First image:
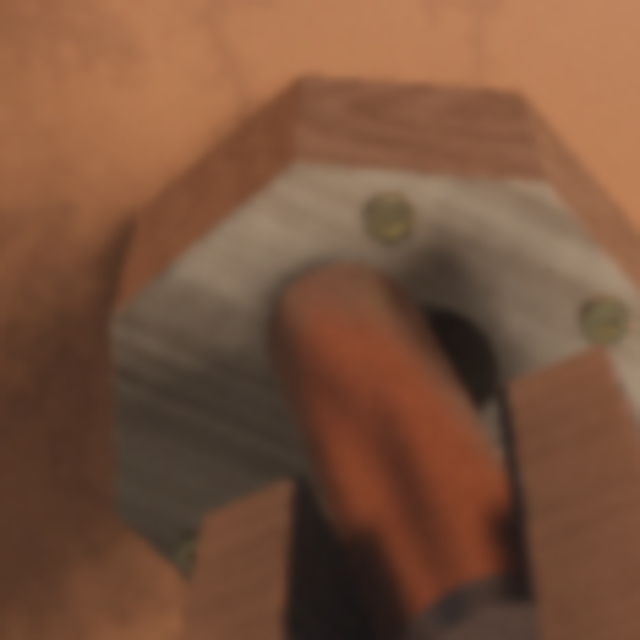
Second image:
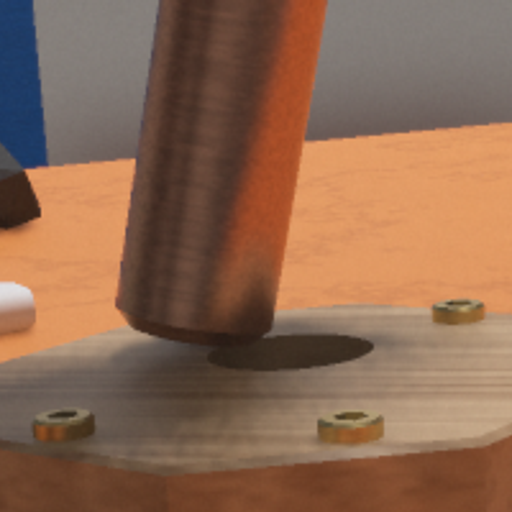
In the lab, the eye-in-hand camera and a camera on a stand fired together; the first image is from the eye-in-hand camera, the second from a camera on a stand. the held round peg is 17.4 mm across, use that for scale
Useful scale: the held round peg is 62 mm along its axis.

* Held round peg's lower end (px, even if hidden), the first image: (338, 326)
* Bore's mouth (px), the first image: (421, 373)
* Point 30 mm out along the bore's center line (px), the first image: (430, 520)
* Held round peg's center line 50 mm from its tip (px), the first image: (461, 586)
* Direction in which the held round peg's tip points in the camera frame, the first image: [-0.18, -0.52, 0.83]
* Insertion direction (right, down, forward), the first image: [0.05, -0.53, 0.84]
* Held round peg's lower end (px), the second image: (190, 333)
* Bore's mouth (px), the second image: (289, 351)
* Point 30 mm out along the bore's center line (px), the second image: (273, 61)
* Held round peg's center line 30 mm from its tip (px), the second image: (235, 51)
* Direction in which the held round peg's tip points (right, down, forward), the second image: [-0.14, 0.94, 0.31]
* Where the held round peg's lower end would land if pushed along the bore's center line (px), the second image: (191, 348)
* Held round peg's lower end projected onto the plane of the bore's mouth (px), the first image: (338, 319)
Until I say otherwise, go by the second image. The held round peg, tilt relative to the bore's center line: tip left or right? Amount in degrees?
Left, 13 deg
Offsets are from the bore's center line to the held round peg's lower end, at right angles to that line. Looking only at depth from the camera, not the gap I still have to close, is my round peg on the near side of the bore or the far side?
It's on the far side.
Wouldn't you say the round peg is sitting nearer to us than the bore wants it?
No
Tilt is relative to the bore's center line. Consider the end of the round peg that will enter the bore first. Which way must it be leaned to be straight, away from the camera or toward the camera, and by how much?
Away from the camera, 2°
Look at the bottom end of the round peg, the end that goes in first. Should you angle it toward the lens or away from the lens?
away
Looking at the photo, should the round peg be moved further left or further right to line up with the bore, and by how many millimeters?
Further right, 10.5 mm
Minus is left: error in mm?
-10.5 mm
